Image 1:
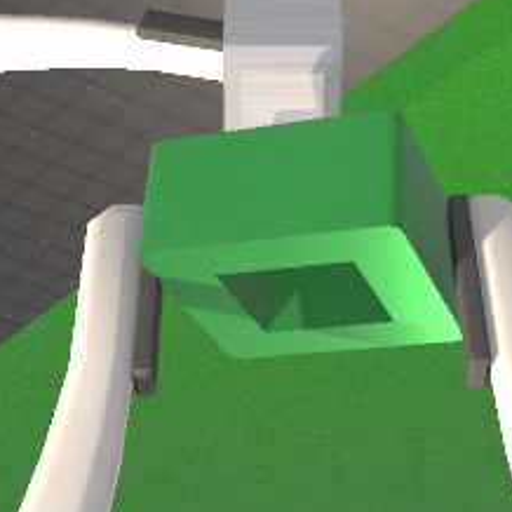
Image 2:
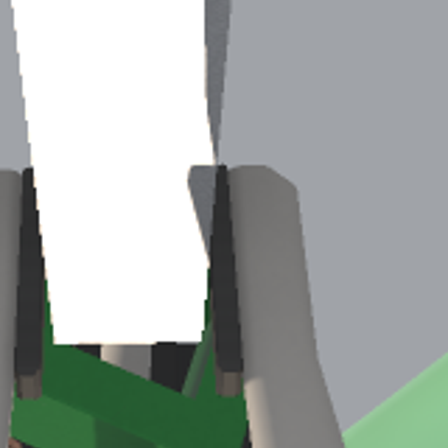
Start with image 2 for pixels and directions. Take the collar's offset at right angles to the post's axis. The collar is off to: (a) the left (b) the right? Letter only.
b
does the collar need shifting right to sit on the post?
no
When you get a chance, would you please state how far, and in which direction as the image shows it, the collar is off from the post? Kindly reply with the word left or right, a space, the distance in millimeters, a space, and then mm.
right 2.5 mm
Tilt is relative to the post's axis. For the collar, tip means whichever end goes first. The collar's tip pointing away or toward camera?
away
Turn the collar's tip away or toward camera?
toward
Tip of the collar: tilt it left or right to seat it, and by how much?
Left by 14°
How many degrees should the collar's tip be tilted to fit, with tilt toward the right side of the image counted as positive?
-14°
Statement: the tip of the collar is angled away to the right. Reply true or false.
true
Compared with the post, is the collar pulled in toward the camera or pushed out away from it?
Pushed out
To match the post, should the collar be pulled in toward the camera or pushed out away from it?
Pulled in
